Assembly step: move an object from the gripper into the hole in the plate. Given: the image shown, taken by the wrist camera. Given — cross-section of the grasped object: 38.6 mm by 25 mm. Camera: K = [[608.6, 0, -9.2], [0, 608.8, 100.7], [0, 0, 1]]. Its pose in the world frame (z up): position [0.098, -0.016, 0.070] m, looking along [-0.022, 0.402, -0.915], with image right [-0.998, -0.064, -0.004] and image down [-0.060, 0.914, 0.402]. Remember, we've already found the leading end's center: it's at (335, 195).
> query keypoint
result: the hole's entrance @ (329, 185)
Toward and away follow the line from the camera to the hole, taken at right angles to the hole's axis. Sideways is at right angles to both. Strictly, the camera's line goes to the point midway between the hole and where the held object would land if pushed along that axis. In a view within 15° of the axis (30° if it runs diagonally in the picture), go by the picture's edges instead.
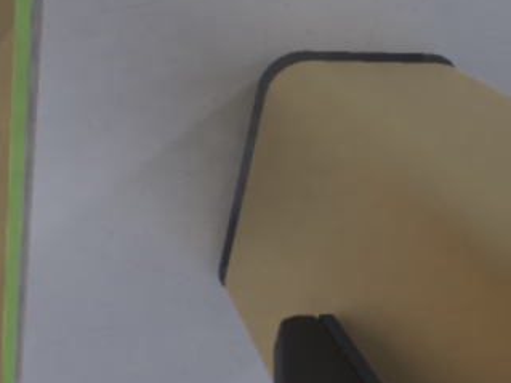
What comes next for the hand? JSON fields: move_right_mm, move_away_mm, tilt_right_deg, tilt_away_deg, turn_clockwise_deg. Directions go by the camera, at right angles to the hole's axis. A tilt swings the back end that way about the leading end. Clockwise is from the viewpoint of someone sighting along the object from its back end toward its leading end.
{"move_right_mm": 0.2, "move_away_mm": -0.2, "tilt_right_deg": 0, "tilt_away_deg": 0, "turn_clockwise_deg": 0}

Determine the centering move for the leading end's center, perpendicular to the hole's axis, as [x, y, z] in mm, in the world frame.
[0.0, -0.3, 0.0]

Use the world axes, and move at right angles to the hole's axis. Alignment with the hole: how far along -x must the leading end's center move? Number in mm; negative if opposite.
0.0

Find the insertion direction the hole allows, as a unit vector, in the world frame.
[0.00, 0.00, -1.00]

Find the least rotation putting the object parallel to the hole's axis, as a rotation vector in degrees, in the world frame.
[0, 0, 0]

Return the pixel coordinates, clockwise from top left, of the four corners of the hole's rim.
(265, 49), (468, 54), (381, 298), (213, 295)

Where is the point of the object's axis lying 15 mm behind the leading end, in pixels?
(403, 267)

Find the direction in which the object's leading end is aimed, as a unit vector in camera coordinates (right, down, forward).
[0.00, -0.40, 0.92]

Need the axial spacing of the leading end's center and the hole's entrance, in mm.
1.9

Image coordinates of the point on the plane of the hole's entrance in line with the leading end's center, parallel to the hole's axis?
(328, 187)
